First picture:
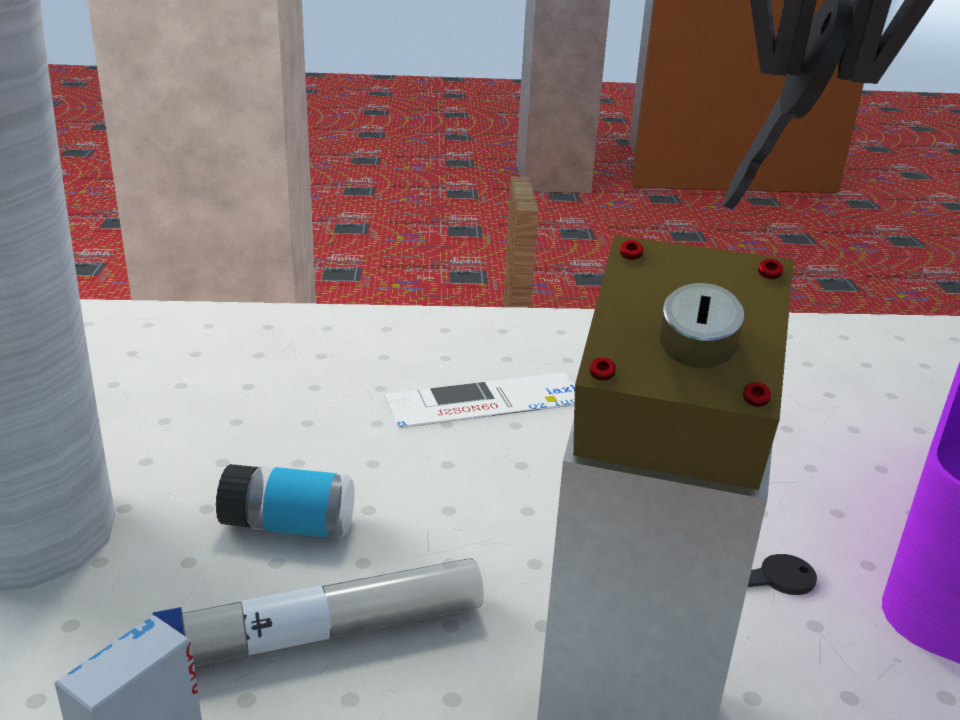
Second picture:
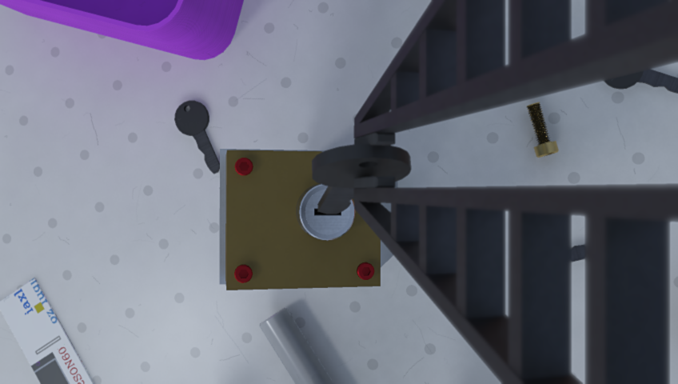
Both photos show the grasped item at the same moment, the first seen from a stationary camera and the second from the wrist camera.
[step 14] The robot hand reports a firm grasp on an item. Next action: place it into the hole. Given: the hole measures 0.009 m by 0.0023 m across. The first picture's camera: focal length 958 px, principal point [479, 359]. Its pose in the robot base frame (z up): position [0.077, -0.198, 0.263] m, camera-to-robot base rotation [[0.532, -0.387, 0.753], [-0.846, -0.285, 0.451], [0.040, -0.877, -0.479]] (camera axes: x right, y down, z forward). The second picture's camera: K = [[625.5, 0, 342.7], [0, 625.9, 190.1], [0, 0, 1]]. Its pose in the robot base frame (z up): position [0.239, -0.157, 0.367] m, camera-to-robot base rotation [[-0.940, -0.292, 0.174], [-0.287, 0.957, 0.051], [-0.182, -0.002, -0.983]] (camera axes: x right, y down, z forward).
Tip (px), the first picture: [728, 203]
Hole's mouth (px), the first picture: [703, 309]
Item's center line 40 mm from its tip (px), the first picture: [822, 46]
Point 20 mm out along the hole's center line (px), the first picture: [714, 246]
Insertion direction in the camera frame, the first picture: [0.06, 0.65, 0.76]
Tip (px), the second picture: [331, 210]
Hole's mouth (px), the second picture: [327, 211]
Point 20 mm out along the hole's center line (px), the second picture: [339, 214]
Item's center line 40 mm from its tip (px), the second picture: [363, 164]
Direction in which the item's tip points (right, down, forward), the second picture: [-0.19, 0.28, 0.94]
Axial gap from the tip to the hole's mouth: 28.8 mm
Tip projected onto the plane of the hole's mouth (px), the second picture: [315, 207]
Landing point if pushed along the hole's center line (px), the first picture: [711, 298]

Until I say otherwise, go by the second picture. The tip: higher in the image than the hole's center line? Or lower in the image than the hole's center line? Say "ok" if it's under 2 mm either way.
ok

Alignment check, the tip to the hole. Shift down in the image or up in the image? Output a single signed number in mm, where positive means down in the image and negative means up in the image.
1.4

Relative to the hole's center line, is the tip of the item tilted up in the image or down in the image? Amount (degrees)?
Down, 16.3°

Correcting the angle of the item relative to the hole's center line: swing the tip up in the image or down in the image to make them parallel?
Up

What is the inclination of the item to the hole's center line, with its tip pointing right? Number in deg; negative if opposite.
0.0

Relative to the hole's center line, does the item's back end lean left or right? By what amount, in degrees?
0.0°

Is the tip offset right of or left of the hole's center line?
Left

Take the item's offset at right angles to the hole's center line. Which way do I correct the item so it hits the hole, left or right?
right
